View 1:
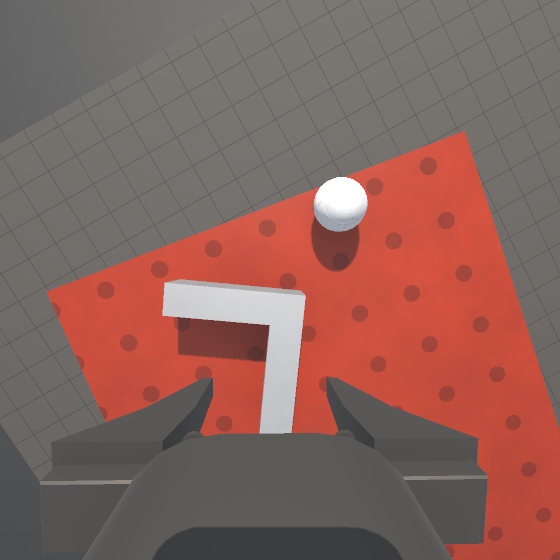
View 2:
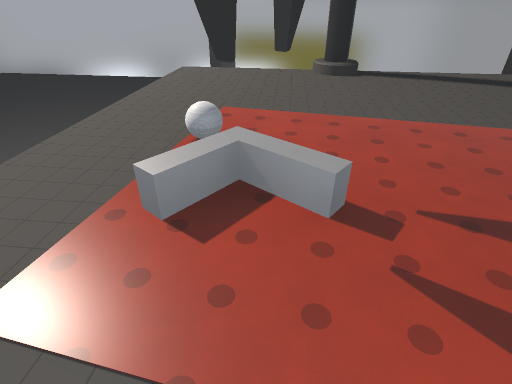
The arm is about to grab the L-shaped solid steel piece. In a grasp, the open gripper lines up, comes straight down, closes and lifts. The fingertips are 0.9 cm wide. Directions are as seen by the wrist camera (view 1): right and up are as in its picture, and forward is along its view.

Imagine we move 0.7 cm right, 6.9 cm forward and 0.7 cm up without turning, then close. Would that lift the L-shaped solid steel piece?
Yes

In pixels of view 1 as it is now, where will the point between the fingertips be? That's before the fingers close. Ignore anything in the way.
(284, 339)

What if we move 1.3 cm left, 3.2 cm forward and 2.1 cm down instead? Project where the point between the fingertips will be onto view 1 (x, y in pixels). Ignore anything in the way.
(248, 403)

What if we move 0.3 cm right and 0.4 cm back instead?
(276, 389)
